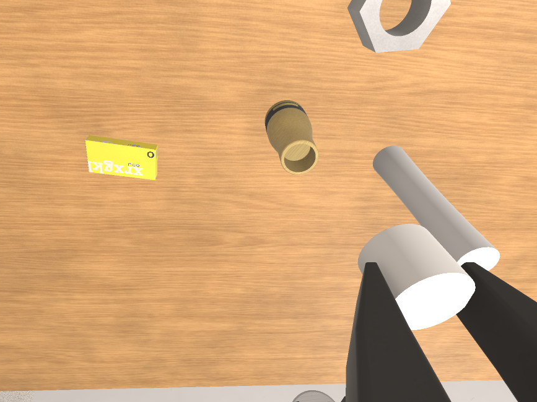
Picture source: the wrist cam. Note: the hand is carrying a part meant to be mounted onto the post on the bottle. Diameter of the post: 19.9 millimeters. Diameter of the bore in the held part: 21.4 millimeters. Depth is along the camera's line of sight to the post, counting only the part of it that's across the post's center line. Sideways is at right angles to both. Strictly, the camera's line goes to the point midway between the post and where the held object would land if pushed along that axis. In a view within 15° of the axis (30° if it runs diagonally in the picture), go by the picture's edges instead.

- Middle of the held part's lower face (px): (394, 252)
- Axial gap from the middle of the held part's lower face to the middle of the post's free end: 73 mm
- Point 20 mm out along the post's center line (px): (307, 178)
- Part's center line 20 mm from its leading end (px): (430, 303)
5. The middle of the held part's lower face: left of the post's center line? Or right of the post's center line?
Right
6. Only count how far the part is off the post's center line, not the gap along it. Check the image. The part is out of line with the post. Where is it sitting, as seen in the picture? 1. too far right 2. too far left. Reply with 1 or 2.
1
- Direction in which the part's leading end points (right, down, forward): [-0.14, -0.58, 0.80]
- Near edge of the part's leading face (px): (384, 229)
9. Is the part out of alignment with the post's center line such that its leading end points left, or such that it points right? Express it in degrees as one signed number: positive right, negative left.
-4
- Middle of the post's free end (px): (299, 158)
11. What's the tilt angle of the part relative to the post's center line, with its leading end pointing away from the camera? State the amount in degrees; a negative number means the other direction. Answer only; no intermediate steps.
-2
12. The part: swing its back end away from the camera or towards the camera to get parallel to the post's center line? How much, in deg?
Towards, 2°
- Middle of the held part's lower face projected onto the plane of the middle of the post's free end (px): (334, 151)
